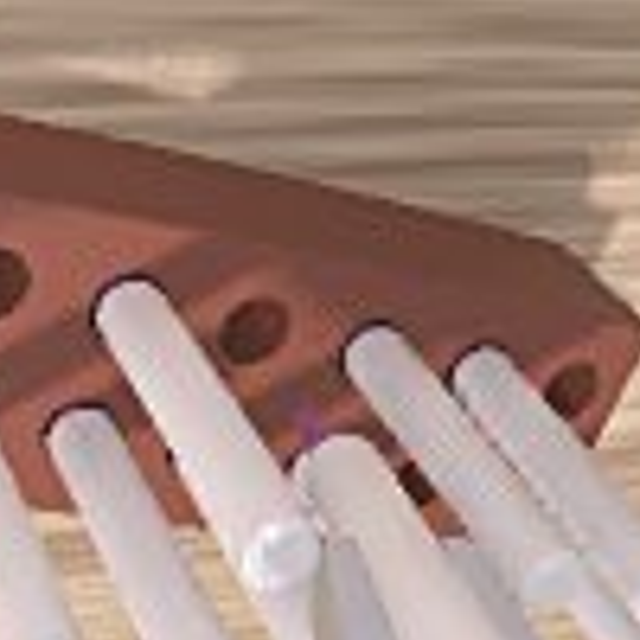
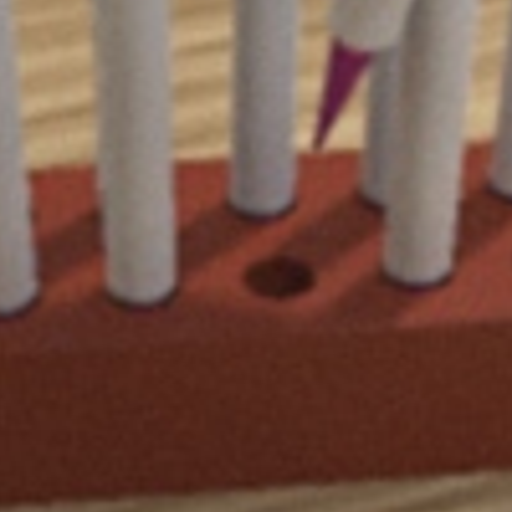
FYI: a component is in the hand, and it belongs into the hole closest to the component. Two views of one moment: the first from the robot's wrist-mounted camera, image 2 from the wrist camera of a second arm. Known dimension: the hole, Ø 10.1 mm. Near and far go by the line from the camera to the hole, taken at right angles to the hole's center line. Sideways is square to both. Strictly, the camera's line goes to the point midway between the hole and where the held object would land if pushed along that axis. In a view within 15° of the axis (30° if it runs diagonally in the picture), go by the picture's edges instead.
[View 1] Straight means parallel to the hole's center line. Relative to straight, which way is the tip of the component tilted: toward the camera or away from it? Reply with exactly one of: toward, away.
away

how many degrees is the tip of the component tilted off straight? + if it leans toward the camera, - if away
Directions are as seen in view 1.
-15°

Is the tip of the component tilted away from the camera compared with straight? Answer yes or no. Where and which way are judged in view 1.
yes

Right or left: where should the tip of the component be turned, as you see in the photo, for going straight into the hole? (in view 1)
left

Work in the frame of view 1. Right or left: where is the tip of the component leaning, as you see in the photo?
right

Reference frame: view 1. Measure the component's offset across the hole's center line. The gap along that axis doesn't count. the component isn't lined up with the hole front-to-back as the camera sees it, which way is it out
forward, toward the camera

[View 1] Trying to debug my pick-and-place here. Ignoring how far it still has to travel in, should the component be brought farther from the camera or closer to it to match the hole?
Farther
